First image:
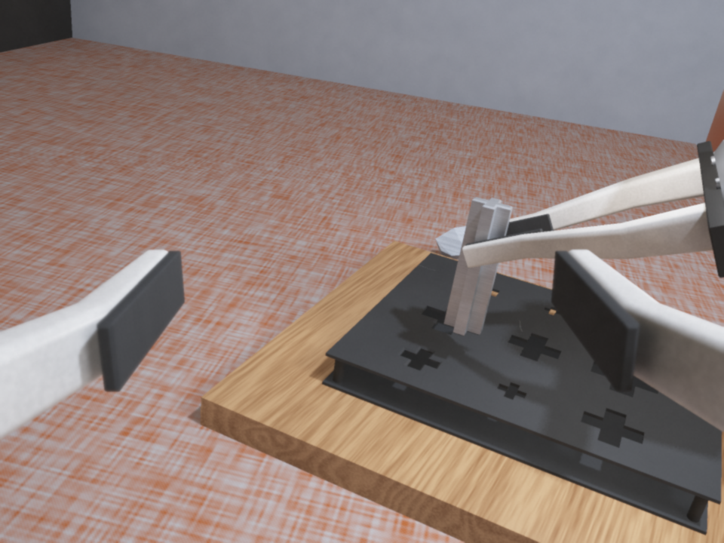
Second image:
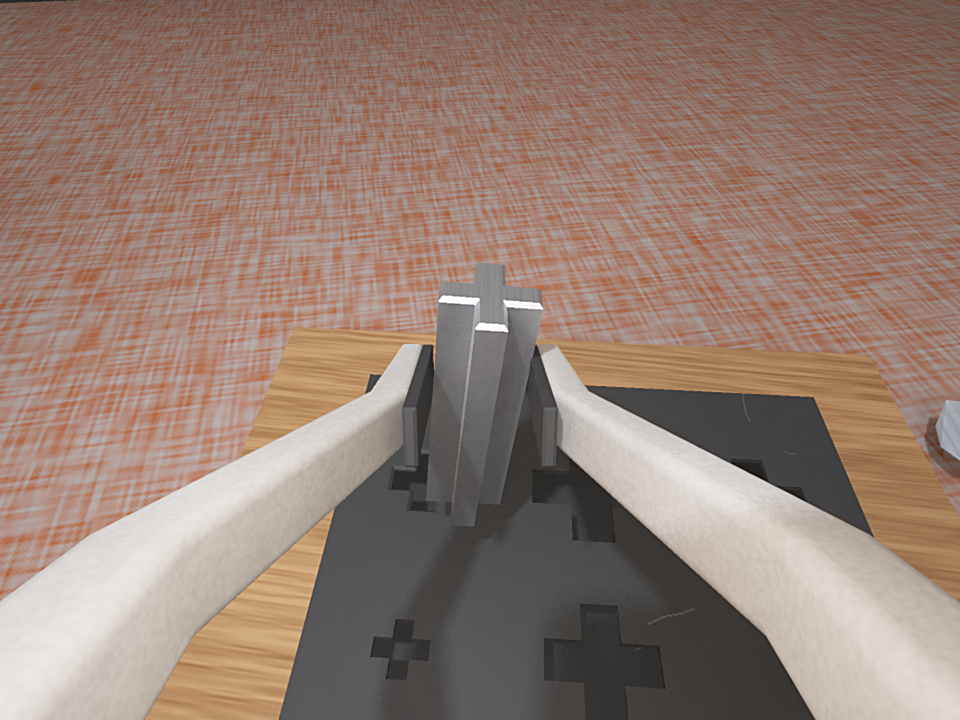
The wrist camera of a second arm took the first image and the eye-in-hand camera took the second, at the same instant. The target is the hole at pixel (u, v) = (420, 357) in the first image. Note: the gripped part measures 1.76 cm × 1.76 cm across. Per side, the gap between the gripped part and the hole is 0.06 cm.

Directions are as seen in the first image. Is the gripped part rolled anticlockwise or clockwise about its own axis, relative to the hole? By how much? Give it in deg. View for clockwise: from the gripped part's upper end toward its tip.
Anticlockwise, 4°
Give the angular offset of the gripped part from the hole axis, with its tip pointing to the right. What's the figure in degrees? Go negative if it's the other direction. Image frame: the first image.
-1
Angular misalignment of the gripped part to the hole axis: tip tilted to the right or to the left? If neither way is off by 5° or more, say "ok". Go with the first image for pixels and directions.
ok
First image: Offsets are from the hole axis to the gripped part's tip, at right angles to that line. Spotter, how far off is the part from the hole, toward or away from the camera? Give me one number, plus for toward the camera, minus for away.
-7.8 mm
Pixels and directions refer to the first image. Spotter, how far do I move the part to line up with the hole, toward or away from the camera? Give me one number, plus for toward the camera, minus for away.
+7.8 mm
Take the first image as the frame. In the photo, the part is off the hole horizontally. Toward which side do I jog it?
The left side
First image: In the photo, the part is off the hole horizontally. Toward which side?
The right side
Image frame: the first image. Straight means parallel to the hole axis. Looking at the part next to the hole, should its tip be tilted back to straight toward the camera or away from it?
Its tip should be tilted back away from the camera.
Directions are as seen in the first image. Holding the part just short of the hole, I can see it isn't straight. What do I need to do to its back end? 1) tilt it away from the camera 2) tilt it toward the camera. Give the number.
2
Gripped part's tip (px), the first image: [462, 328]
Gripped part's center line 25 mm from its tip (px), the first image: [474, 280]
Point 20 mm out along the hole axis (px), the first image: [427, 321]
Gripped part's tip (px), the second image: [463, 494]
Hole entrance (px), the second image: [426, 479]
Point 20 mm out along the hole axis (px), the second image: [421, 434]
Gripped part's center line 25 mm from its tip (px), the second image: [472, 430]
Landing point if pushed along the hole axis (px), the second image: [463, 528]
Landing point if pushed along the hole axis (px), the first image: [456, 356]
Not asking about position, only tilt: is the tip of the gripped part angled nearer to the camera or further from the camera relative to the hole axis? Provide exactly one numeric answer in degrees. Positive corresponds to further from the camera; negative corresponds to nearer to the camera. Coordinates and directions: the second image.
1
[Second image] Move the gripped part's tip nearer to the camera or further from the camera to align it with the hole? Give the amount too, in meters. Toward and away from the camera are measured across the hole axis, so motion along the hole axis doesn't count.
Further, 0.0162 m
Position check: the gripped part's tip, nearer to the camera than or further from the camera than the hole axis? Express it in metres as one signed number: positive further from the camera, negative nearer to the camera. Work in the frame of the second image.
-0.0162
